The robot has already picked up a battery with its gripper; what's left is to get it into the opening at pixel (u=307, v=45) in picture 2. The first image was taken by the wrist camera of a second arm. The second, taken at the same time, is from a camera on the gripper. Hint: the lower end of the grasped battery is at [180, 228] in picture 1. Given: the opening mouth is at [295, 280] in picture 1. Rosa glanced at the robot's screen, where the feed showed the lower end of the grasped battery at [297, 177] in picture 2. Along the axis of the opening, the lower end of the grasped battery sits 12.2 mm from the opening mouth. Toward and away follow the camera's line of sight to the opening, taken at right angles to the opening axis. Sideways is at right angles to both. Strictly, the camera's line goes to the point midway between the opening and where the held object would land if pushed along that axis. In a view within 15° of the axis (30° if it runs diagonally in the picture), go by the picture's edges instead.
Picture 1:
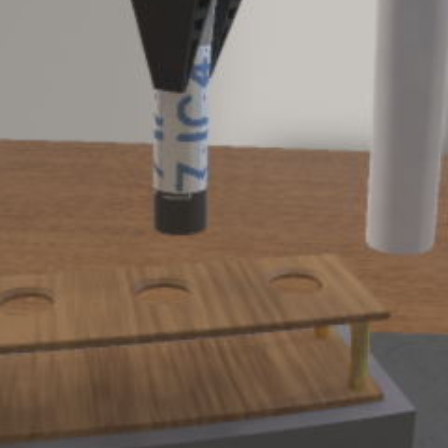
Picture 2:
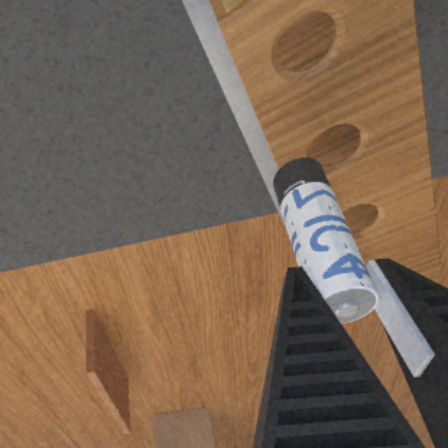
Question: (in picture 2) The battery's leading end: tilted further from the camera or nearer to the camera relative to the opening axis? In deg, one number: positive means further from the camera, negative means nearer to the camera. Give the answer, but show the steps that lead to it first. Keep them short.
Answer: If it were straight, the battery would be seen about 42° from end-on
It's seen about 41° from end-on
Its rear end leans 42 - 41 = 1° nearer to the camera, so its leading end points further from the camera
Final answer: 1
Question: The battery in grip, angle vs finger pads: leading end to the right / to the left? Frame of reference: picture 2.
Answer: Right
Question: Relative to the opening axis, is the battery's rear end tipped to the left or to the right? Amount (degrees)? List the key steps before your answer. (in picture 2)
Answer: Leading end at [297, 177]
50 mm back along its center line: [346, 307]
If it were straight, that would be at [353, 307]
The difference has a component of 6.0 px to the left
At about 4.69 px/mm, that's 6.0 / 4.69 = 1.3 mm
Its rear end leans asin(1.3 / 50) = 1° that way, so its leading end points to the right
Final answer: Left, 1°
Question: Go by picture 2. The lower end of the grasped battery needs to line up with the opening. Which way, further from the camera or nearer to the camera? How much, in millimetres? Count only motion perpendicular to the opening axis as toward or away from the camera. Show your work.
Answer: Picture 2: leading end at [297, 177], opening at [307, 45]
Picture 1: leading end at [180, 228], opening at [295, 280]
Let g be the gap along the axis, d the offset away from picture 2's camera, and s the offset to the right in picture 2
s ≈ -16.7 mm
In picture 2 it looks 28.5 mm out along the axis: 0.51 g + 0.85 d + 0.09 s = 28.5
In picture 1 it looks 13.0 mm out along the axis: 0.92 g - 0.15 d - 0.36 s = 13.0
Solving: g = 12.2 mm, d = 28.0 mm
Final answer: Nearer, 28.0 mm
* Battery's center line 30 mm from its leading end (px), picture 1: [181, 119]
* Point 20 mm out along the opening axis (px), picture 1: [297, 210]
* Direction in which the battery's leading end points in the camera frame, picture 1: [-0.07, 0.96, 0.27]
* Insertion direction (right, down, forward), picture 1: [-0.06, 0.95, 0.30]
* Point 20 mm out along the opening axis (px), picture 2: [331, 82]
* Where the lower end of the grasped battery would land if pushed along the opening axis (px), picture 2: [287, 153]
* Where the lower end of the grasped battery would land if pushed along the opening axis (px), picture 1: [180, 269]
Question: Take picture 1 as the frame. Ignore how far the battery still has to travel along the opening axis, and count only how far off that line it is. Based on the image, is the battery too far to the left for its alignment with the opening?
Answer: Yes
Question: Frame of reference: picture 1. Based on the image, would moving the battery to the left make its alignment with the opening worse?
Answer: Yes
